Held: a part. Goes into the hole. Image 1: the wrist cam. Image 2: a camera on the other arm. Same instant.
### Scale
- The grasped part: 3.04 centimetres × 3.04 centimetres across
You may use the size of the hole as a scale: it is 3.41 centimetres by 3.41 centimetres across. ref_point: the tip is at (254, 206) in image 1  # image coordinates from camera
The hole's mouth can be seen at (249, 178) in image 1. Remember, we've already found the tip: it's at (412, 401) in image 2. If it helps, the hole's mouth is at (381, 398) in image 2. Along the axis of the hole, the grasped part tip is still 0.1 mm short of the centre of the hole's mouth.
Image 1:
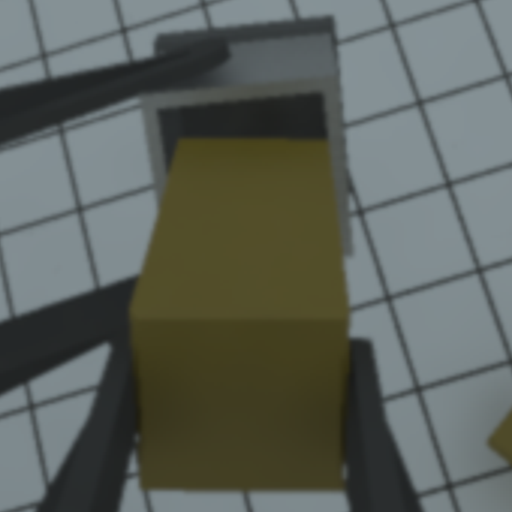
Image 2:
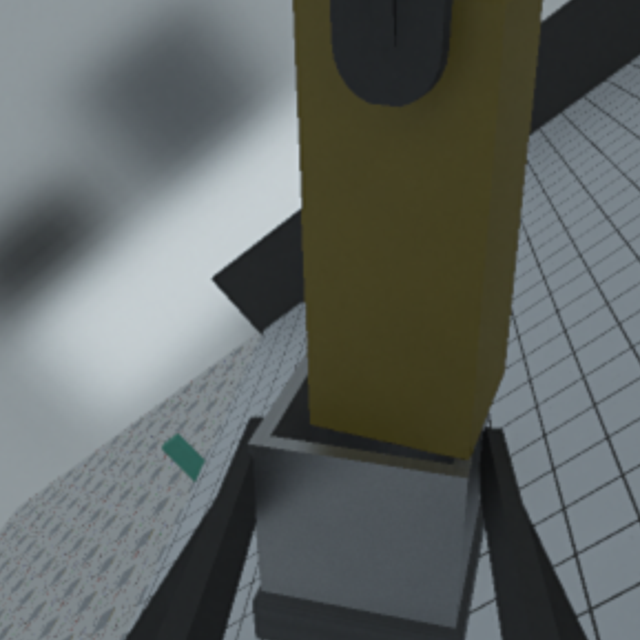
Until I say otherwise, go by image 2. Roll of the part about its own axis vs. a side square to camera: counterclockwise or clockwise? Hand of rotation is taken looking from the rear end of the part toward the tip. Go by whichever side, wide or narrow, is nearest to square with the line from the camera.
clockwise
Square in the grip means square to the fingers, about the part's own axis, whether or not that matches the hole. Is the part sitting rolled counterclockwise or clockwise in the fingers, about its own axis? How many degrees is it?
counterclockwise, 3 deg
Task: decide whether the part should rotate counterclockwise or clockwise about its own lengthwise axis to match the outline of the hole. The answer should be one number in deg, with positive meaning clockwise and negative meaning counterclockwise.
-6
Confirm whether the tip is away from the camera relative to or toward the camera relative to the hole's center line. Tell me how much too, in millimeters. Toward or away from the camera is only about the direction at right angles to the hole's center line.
toward, 1.1 mm
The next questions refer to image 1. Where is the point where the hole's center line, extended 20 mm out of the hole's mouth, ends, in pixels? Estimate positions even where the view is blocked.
(246, 215)
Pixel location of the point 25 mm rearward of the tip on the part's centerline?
(250, 256)
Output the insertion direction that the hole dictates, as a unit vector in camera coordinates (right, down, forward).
[0.01, -0.37, 0.93]
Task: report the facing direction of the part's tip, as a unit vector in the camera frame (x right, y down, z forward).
[0.01, -0.37, 0.93]
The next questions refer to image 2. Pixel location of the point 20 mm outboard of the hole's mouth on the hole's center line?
(382, 308)
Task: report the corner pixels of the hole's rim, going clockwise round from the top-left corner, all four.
(325, 345), (477, 365), (453, 464), (269, 436)
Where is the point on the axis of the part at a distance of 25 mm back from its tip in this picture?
(417, 287)
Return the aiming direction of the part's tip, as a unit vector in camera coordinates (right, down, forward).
[-0.02, 0.88, 0.48]
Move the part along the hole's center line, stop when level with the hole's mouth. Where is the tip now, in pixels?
(412, 401)
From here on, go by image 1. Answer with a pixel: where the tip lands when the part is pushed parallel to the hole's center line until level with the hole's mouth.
(254, 206)
